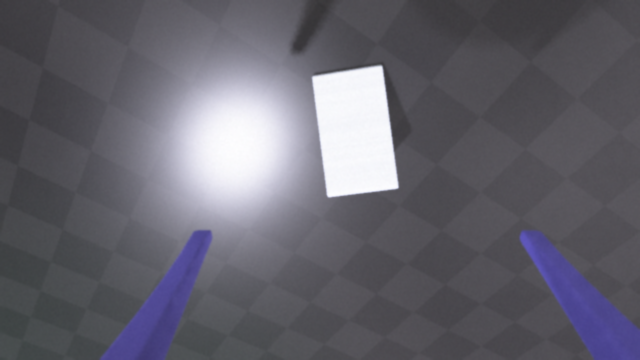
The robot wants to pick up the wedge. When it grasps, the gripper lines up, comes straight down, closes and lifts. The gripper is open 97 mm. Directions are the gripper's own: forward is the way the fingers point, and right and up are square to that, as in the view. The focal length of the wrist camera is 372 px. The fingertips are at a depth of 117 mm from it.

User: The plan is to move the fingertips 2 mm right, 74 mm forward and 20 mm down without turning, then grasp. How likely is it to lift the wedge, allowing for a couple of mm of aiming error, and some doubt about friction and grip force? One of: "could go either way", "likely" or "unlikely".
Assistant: unlikely

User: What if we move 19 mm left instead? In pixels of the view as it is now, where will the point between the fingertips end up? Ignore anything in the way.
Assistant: (305, 234)

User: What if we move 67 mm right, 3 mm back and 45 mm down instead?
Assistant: (546, 339)

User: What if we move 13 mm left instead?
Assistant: (324, 234)

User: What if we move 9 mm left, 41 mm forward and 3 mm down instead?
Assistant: (333, 179)

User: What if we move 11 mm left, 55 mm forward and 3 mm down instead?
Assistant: (329, 162)

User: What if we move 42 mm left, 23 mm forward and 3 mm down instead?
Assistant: (248, 203)

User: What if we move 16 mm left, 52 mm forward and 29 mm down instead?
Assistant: (319, 215)

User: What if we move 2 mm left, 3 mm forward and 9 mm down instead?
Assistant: (355, 249)
